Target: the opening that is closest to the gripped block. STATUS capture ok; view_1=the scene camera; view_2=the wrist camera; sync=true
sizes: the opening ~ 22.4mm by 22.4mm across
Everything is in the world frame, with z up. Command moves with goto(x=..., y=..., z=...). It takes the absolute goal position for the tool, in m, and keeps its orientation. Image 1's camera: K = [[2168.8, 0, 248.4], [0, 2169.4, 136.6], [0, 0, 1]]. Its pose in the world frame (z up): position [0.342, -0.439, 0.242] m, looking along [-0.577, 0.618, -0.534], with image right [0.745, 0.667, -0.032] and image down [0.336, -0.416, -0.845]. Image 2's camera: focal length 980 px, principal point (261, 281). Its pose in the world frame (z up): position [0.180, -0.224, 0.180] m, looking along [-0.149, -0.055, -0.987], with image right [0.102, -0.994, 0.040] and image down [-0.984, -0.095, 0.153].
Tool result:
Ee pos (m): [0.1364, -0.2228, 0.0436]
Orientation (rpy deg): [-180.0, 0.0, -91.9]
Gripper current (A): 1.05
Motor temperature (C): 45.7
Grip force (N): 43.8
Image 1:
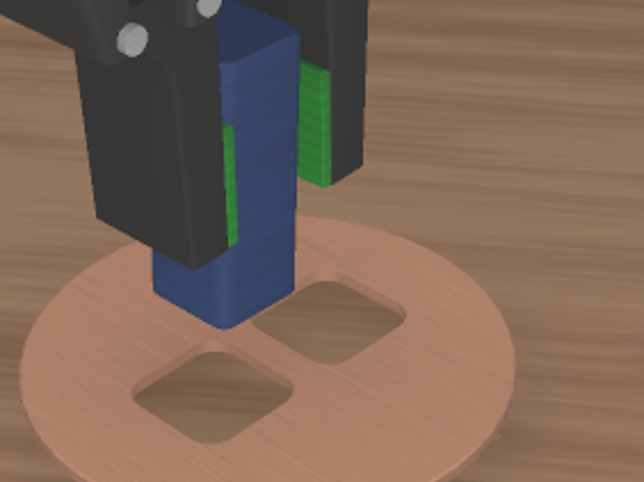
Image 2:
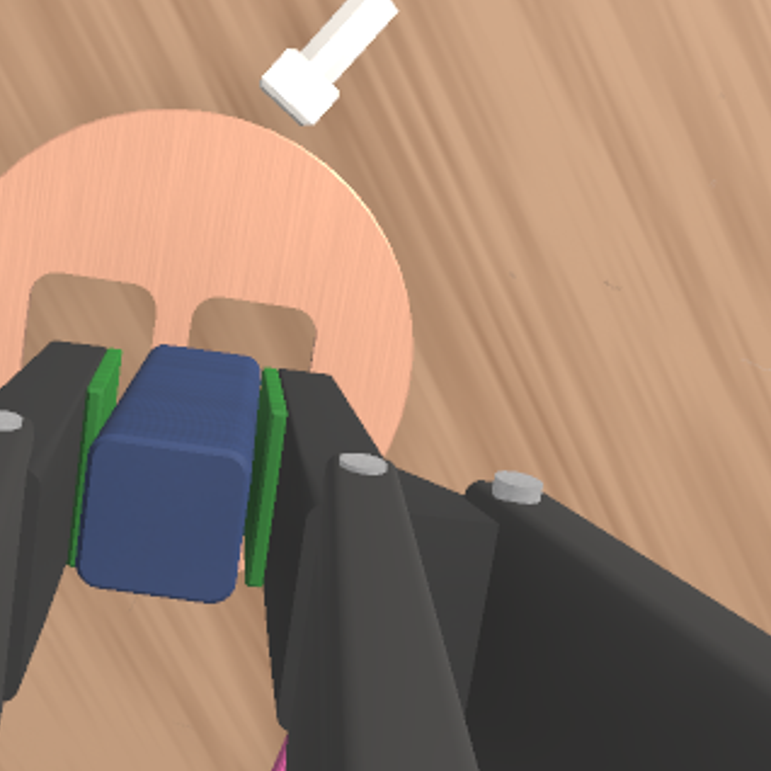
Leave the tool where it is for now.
goto(x=0.1364, y=-0.2228, z=0.0436)
